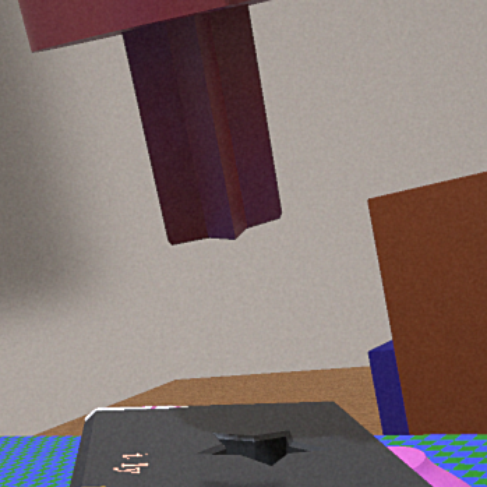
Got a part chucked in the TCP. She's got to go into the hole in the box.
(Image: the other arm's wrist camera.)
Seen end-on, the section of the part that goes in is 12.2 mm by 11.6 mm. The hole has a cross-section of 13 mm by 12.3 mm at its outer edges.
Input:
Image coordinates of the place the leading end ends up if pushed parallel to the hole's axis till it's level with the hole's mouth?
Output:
[224, 448]
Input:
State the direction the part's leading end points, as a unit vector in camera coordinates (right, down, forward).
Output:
[0.20, 0.90, 0.38]
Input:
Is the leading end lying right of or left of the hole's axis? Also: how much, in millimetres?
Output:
3.9 mm left
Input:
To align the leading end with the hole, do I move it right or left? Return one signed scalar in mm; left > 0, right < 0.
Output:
-3.9
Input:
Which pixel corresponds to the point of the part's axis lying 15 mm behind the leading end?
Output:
[193, 78]
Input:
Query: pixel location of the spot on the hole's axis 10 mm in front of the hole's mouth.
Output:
[259, 356]
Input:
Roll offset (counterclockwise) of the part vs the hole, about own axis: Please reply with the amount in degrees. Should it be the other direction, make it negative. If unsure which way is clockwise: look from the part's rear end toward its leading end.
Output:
4
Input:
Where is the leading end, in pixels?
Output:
[222, 228]
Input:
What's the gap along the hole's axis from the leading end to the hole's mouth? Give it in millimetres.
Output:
23.7 mm
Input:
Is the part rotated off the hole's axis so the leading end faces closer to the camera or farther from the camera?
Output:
farther
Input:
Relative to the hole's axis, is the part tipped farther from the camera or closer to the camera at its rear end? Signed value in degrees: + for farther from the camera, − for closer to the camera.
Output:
-13
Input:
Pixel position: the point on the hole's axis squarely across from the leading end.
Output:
[259, 228]
